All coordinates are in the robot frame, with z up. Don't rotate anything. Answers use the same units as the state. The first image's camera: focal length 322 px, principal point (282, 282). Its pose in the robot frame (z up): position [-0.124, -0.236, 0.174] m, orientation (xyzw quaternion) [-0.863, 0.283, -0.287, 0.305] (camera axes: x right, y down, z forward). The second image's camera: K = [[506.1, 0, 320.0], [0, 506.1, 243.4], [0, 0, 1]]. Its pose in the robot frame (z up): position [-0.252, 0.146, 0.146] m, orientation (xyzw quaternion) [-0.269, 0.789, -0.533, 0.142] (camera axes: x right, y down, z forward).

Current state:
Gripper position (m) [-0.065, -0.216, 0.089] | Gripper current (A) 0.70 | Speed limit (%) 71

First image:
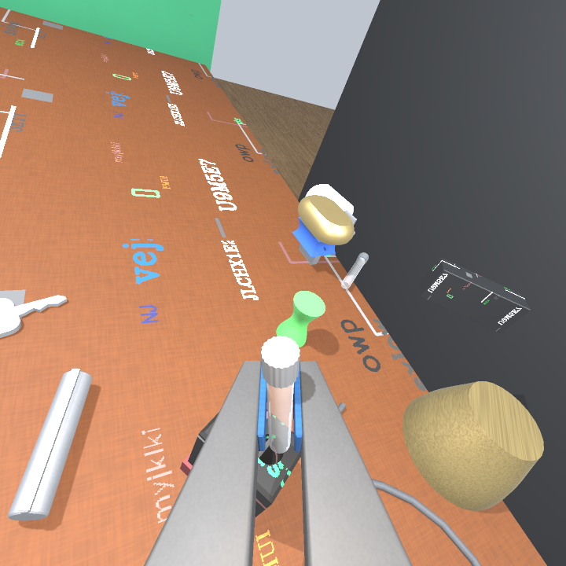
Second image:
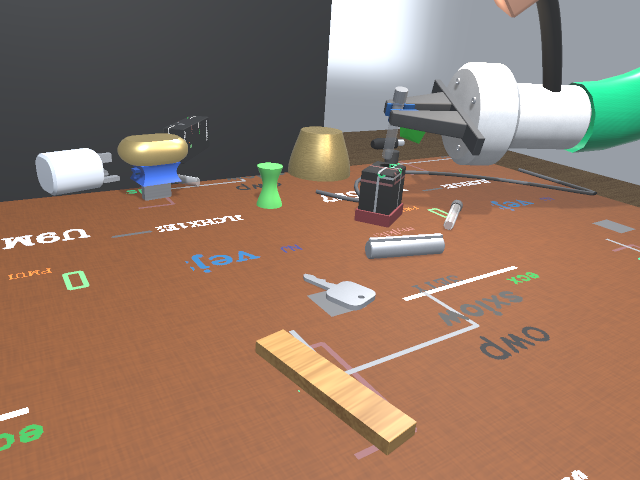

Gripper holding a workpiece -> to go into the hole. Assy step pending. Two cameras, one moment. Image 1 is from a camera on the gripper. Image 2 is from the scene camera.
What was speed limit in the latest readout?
71%

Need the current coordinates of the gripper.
[-0.065, -0.216, 0.089]

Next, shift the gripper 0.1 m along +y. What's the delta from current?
[0.000, 0.100, 0.000]
